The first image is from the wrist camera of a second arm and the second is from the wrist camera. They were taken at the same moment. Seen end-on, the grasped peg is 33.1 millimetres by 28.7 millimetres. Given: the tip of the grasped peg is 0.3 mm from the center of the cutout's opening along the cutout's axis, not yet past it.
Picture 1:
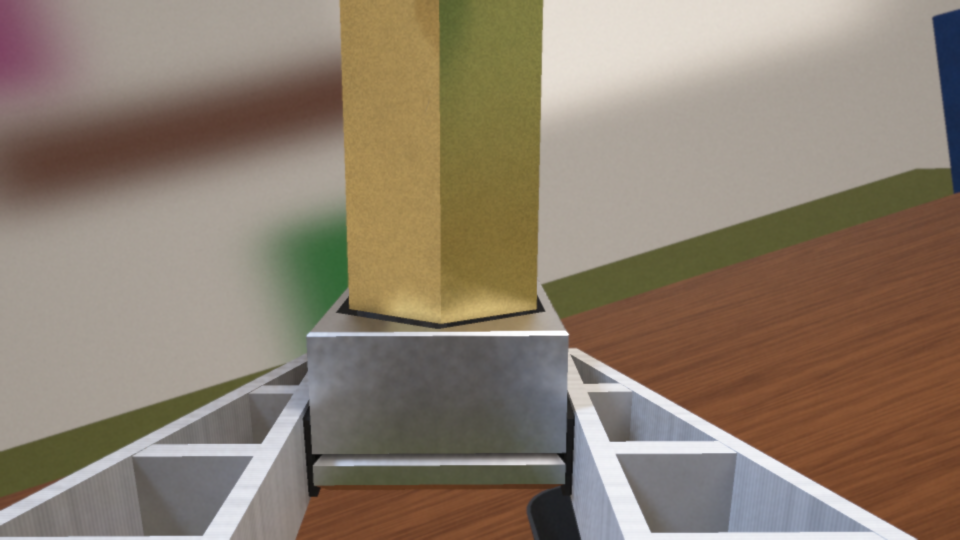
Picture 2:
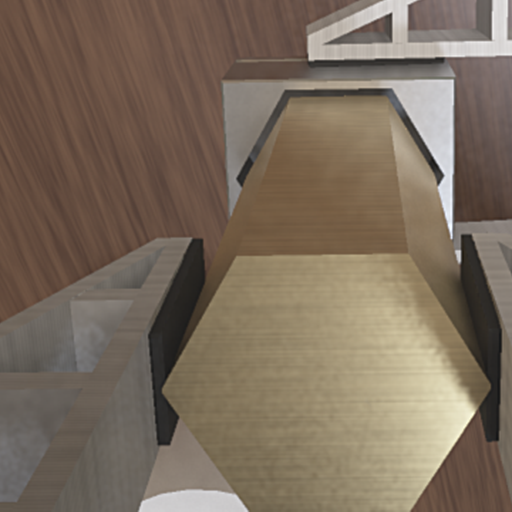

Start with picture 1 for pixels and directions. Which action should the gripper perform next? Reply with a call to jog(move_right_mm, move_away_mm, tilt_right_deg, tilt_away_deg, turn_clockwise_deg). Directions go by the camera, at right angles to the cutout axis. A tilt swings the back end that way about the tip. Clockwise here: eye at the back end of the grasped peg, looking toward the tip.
jog(-0.3, 0.0, 0, 0, 0)
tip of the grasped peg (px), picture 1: (444, 296)
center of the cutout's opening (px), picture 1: (442, 298)
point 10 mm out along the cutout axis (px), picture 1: (442, 238)
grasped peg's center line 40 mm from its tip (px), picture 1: (443, 45)
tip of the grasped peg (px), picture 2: (340, 176)
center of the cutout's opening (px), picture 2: (340, 177)
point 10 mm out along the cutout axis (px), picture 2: (339, 196)
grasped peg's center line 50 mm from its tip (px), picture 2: (332, 300)
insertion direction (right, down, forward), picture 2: [0.00, -0.25, 0.97]
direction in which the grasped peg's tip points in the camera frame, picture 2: [0.01, -0.24, 0.97]
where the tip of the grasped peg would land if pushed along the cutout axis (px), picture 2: (340, 175)
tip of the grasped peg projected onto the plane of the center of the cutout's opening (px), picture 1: (444, 298)
